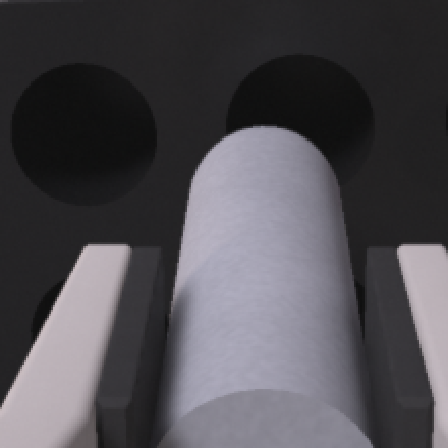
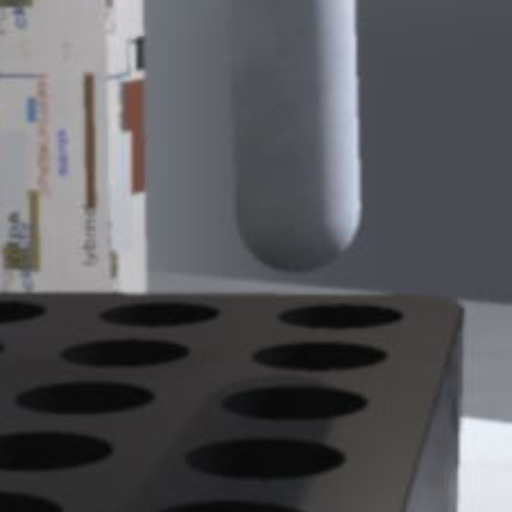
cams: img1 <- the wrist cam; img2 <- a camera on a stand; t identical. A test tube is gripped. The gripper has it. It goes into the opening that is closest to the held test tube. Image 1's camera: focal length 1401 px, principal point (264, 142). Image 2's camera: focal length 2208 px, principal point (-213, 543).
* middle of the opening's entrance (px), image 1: (300, 127)
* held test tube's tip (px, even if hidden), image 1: (264, 179)
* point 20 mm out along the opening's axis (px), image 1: (295, 171)
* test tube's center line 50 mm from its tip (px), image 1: (264, 369)
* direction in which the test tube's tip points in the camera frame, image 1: [0.00, -0.29, 0.96]
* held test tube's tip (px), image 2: (299, 270)
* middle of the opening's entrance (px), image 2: (319, 356)
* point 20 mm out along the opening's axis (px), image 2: (320, 210)
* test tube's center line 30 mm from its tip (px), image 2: (291, 50)
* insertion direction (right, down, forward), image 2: [0.06, 0.95, 0.29]
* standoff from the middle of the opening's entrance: 11.2 mm
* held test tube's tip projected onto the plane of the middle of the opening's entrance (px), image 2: (298, 349)
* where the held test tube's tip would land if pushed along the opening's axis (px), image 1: (269, 154)

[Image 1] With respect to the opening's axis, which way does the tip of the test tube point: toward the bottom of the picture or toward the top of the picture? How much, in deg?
up, 2.1°

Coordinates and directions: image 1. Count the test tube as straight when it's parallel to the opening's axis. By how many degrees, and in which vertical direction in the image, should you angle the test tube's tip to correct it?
2.1° down

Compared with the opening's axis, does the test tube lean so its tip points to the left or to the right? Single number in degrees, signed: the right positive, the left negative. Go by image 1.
-2.9

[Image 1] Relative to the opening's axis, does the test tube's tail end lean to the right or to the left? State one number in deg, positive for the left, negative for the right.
-2.9

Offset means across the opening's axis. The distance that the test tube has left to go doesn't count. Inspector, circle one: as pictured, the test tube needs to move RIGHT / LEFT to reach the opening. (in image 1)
Right

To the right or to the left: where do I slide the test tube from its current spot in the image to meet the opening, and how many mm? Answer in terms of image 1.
To the right, 3.8 mm

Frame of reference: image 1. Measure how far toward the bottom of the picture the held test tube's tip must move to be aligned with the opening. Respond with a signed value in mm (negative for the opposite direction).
-3.4

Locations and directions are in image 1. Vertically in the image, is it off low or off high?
Low

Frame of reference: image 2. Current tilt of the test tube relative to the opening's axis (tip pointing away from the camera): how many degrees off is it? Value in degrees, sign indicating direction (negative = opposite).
2.5

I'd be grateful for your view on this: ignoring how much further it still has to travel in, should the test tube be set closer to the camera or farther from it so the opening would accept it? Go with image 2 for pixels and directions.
closer

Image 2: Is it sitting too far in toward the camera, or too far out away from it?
Too far out away from it
